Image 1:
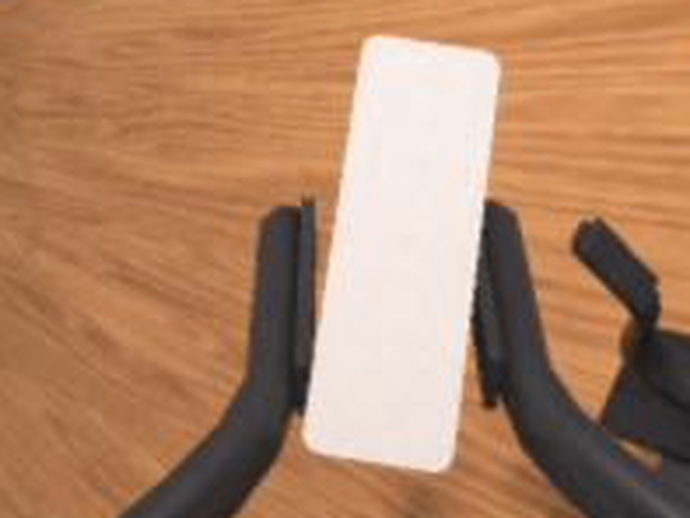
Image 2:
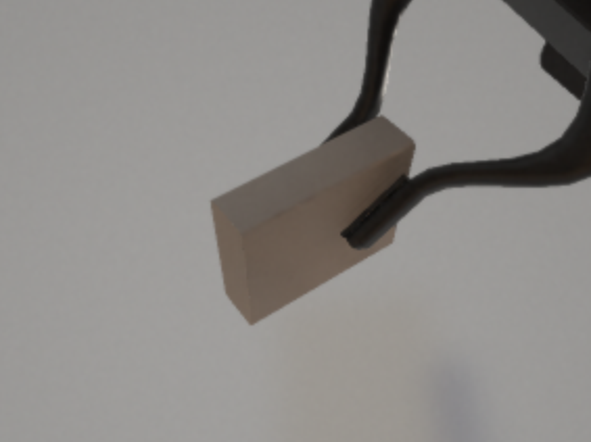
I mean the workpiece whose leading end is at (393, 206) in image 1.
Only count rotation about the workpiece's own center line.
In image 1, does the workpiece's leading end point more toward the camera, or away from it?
away
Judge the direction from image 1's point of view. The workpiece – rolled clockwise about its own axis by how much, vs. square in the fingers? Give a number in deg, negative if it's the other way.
9.5
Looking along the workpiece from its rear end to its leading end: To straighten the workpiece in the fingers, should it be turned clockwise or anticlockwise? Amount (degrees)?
anticlockwise, 9.5 deg
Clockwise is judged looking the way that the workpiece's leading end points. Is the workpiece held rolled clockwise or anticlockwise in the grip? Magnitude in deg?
clockwise, 9.5 deg
